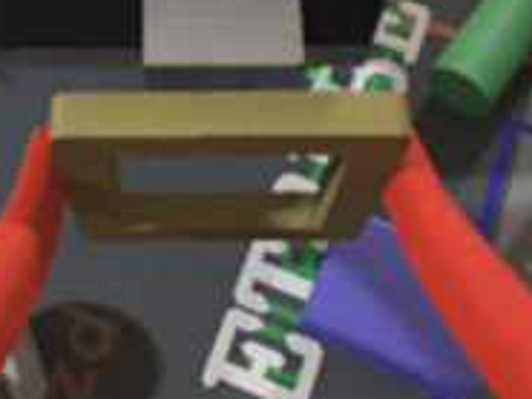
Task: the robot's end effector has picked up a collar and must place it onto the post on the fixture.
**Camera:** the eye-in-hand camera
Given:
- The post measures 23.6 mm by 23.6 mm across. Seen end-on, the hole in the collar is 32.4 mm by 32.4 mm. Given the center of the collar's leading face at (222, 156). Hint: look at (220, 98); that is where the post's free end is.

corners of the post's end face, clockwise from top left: (143, 65), (304, 63), (288, 127), (148, 128)
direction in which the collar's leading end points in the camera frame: [0.00, -0.85, 0.52]
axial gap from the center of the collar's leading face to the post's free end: 9.7 mm
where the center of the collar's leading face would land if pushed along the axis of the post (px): (220, 98)

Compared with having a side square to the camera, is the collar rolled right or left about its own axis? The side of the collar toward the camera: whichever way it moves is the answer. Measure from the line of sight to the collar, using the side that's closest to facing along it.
right

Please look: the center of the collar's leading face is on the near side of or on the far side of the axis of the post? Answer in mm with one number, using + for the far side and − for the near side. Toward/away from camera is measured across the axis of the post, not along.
0.0
